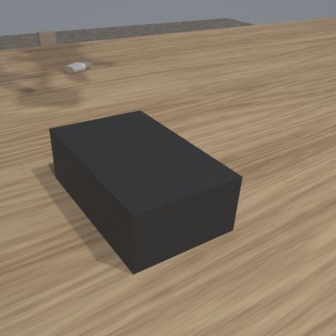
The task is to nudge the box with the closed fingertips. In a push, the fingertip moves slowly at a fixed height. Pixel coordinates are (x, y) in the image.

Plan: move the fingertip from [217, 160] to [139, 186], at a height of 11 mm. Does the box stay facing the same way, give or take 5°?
Yes.
